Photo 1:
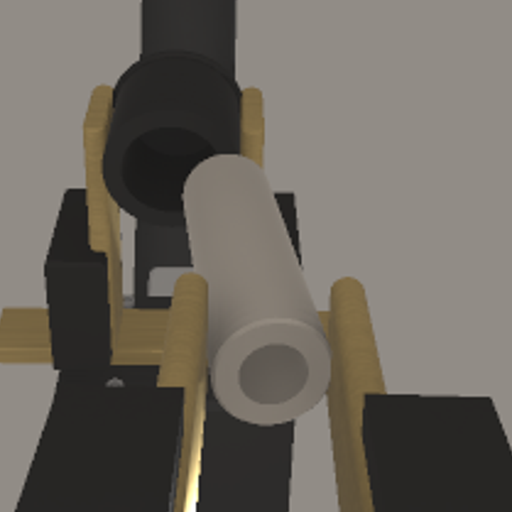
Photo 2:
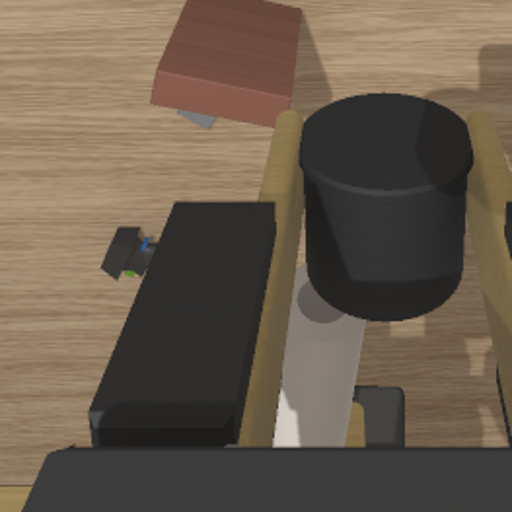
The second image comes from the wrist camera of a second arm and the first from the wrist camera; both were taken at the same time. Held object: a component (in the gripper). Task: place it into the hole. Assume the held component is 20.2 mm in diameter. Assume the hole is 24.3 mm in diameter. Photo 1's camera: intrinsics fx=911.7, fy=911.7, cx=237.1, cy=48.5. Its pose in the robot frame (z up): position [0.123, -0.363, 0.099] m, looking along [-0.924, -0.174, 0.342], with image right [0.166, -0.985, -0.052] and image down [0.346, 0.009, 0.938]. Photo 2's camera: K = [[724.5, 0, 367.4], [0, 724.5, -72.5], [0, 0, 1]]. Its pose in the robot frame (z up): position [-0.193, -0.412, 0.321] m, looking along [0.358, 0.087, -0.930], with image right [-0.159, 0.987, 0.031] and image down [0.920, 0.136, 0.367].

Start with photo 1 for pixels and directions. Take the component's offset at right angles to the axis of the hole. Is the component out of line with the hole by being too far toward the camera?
Yes
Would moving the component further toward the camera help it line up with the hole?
No
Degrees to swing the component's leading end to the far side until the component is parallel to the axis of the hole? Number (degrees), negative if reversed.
-8.9
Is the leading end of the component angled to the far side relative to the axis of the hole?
Yes
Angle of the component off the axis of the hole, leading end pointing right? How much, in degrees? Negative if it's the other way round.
-6.3
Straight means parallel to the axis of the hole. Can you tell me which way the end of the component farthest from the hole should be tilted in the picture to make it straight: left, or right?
Left
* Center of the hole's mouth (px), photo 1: (171, 170)
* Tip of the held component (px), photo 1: (226, 194)
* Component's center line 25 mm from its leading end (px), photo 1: (240, 248)
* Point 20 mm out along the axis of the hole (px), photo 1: (165, 219)
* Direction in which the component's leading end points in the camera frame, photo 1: [-0.13, -0.29, 0.95]
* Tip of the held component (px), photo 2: (323, 299)
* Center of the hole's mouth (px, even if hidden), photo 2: (384, 259)
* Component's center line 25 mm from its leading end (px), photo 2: (313, 372)
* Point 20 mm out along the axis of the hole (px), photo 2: (383, 334)
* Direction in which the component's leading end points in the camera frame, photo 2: [0.12, -0.90, -0.42]
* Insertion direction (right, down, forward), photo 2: [0.00, -0.96, -0.28]
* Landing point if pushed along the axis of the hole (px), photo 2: (322, 254)
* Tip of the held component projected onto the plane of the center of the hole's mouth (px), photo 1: (226, 166)
